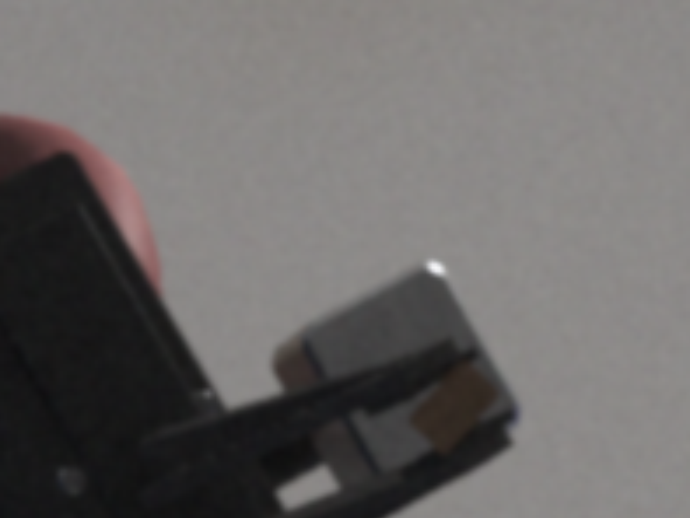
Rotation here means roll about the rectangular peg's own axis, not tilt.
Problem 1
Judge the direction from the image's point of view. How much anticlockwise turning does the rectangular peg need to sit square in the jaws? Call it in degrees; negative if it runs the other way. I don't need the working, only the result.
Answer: -17

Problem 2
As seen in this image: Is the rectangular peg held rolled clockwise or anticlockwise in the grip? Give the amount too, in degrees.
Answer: 17° anticlockwise

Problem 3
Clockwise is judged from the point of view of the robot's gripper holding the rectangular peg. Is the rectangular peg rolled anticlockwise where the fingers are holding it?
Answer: No

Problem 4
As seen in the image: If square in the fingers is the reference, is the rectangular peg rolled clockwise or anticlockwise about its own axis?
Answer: Anticlockwise
